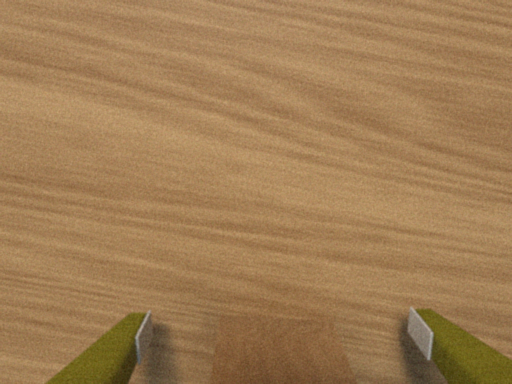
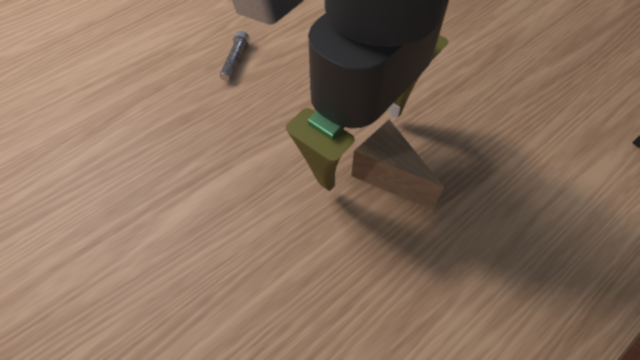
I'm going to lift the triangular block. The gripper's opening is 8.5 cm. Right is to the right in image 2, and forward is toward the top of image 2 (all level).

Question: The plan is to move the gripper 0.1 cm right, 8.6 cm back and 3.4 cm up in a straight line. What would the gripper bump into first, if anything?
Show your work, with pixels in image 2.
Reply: Path of the gripper's tip: (363, 148) to (375, 227)
Height above the table: 1.2 cm to 4.5 cm
After 3.7 cm, a finger hits the triangular block at (397, 128).
Answer: The triangular block
